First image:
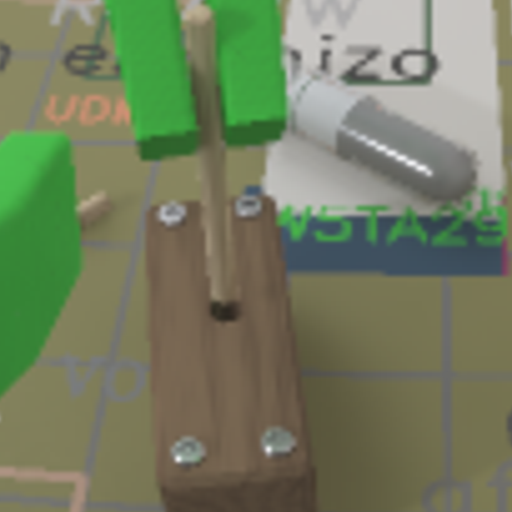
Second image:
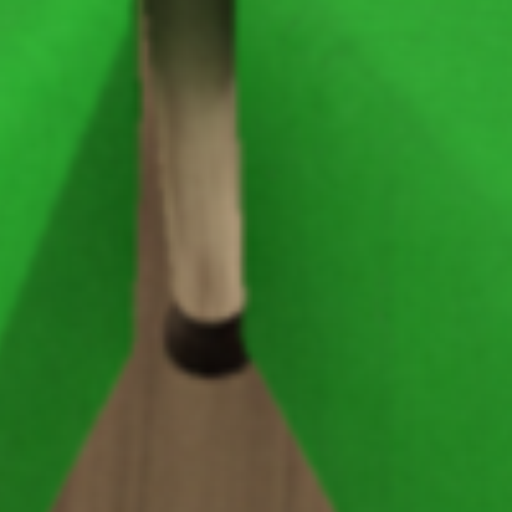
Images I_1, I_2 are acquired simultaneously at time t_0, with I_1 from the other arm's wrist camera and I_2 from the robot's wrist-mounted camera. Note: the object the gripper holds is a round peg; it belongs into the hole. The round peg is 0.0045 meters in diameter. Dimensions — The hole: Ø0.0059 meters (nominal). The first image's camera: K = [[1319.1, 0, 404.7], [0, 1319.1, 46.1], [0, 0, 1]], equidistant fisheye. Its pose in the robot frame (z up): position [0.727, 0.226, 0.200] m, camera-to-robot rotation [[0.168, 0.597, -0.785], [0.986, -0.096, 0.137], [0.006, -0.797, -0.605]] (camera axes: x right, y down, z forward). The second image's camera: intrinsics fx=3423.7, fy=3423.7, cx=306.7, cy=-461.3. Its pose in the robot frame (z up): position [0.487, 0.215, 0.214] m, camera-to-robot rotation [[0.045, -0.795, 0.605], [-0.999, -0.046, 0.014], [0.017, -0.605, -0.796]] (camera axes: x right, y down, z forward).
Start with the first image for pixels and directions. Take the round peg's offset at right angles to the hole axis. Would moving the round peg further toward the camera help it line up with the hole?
No

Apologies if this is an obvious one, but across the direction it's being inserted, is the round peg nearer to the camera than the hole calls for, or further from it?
nearer

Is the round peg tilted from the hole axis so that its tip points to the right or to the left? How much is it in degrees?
Left, 1.2°

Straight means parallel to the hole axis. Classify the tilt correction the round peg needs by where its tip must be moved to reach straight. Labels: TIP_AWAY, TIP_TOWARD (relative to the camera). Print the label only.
TIP_AWAY

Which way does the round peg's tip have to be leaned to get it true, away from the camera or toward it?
Away
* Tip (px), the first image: (224, 294)
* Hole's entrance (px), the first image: (226, 308)
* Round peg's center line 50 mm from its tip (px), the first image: (202, 53)
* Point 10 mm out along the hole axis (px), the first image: (221, 269)
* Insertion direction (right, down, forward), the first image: [-0.01, 0.80, 0.60]
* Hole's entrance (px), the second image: (211, 328)
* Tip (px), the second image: (211, 285)
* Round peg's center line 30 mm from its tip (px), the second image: (194, 63)
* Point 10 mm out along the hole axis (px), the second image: (210, 253)
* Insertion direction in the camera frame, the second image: [-0.02, 0.61, 0.80]
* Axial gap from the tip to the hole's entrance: 4.3 mm
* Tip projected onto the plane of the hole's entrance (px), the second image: (211, 317)
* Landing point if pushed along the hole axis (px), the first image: (226, 311)

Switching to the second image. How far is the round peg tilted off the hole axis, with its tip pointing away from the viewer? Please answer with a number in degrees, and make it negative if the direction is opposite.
3.6

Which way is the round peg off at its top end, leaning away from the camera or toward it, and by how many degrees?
Toward the camera, 3.6°
